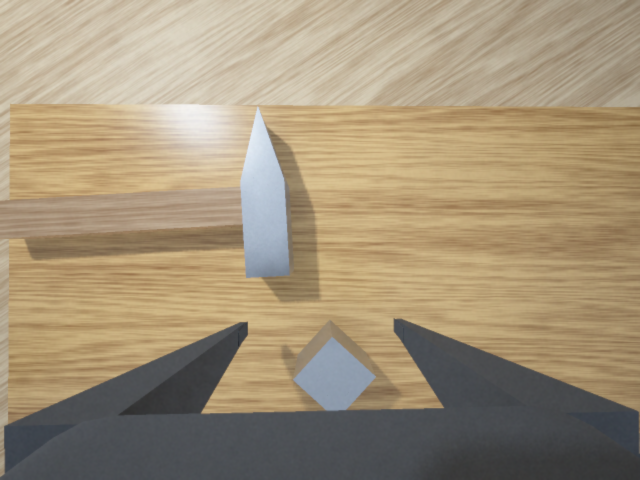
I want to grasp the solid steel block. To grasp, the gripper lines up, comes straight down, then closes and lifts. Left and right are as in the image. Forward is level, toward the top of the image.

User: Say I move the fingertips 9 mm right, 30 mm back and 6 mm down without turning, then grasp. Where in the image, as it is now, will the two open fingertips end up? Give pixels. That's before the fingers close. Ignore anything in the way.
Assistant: [264, 370] and [405, 367]

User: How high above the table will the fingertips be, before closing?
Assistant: 25 mm

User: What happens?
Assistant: It's held firmly, and lifts cleanly.
